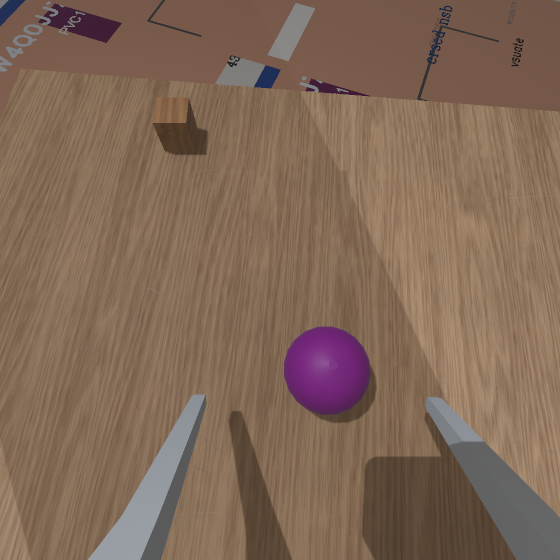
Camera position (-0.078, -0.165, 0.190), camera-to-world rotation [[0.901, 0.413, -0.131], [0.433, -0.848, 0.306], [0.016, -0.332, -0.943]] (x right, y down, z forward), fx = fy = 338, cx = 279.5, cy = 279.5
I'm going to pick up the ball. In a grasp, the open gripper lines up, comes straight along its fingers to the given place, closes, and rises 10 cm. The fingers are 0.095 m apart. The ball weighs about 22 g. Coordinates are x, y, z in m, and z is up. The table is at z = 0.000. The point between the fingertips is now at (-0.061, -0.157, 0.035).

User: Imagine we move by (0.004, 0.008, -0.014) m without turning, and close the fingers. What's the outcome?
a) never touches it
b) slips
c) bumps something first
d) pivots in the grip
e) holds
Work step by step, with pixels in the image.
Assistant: Open fingertips: (227, 387) and (425, 389)
Their height above the table: 0.021 m
Way in: clear.
The fingers overlap it by 0.015 m from their tips.
Width at the pads: 0.038 m
Once gripped, the pads press on it about 20° from head-on.
Weight: about 22 g
Center of mass: (326, 369)
The pads can hold that.
Answer: e

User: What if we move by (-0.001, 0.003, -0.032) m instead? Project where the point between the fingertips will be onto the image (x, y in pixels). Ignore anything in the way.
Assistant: (308, 393)
